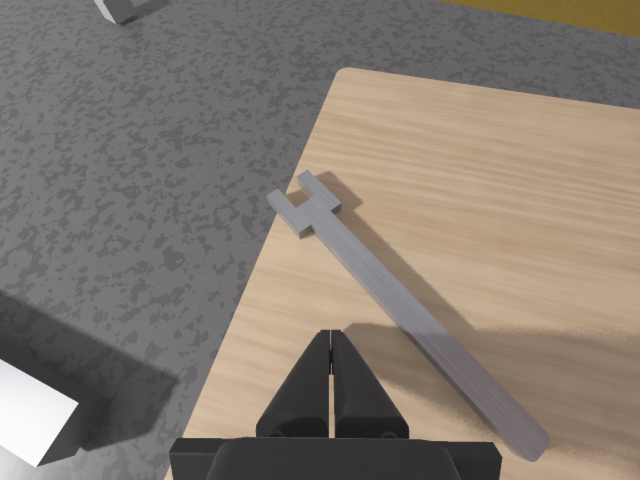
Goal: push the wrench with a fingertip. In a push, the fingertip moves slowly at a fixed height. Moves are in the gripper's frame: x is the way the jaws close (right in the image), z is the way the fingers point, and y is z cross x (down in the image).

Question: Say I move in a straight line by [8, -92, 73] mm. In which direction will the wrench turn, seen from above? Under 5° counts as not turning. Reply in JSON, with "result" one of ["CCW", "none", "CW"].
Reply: {"result": "CW"}
